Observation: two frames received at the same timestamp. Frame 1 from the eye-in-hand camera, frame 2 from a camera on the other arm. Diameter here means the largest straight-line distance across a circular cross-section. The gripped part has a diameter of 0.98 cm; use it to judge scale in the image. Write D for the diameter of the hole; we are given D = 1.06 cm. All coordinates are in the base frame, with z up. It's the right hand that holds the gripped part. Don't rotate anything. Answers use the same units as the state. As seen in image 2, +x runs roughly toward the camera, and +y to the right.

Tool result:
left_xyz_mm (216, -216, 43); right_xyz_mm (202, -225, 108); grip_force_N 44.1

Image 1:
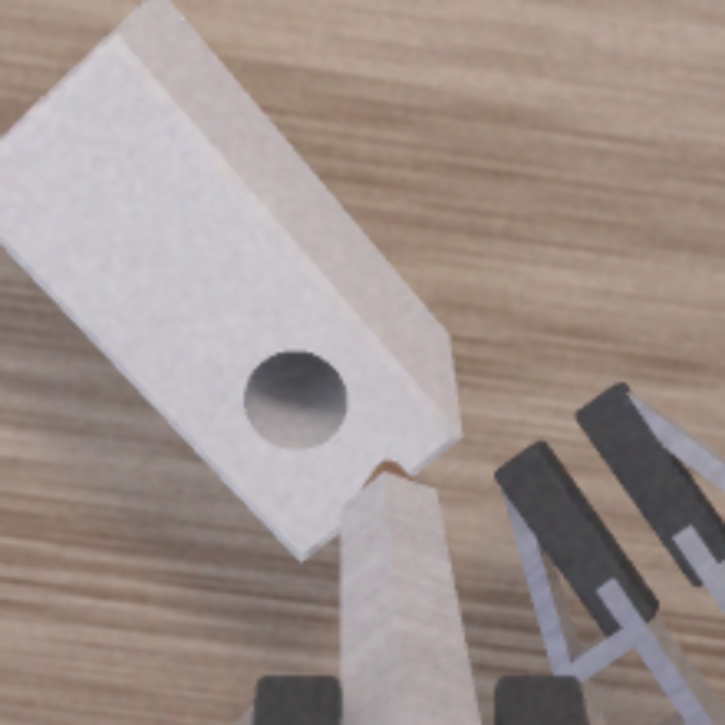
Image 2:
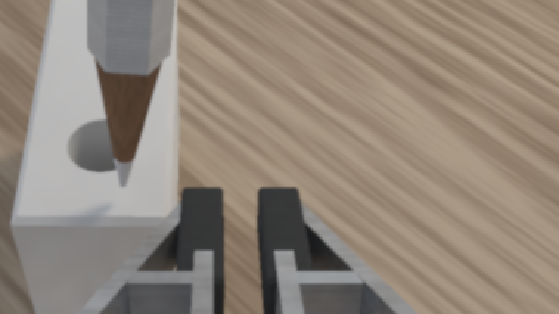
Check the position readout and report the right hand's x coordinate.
202

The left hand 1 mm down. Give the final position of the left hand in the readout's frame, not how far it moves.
(216, -216, 42)
